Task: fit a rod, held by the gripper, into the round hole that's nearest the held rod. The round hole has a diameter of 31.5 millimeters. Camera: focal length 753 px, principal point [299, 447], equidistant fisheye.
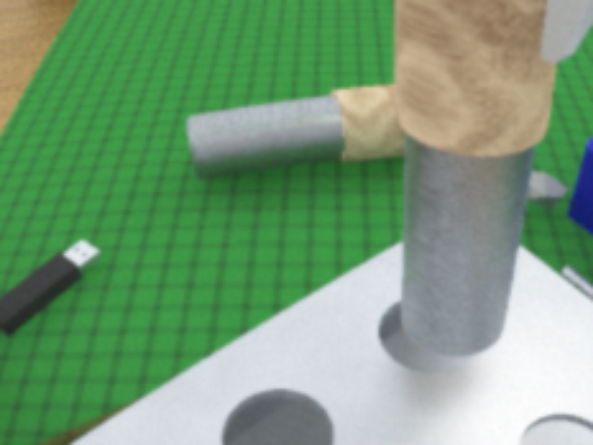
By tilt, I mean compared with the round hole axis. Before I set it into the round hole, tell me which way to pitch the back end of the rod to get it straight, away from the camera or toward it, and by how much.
Toward the camera by 2°
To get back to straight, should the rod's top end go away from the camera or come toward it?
Toward
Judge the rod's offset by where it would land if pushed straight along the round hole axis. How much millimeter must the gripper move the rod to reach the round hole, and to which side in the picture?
6 mm to the left
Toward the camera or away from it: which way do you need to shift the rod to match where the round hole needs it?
Away
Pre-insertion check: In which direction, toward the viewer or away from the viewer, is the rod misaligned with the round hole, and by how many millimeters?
Toward the viewer, 4 mm
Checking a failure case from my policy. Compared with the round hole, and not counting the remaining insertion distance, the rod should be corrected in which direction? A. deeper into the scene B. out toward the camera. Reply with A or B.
A
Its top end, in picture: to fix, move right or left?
right
